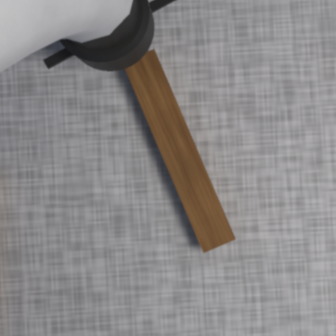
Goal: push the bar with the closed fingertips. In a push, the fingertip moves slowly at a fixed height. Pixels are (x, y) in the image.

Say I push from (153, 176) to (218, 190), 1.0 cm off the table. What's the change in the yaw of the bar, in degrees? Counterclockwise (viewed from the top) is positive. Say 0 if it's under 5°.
22
